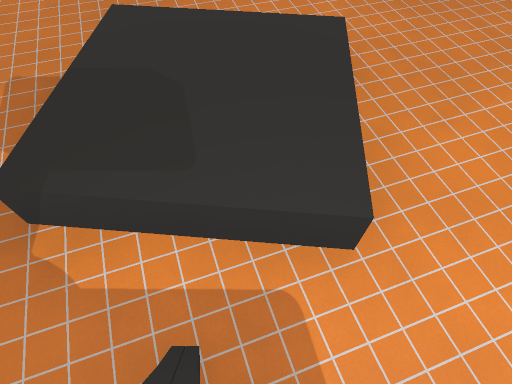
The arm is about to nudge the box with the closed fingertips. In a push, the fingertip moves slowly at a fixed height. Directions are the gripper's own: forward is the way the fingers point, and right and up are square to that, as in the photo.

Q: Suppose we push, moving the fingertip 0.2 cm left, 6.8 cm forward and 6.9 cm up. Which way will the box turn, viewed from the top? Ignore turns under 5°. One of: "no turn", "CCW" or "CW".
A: no turn
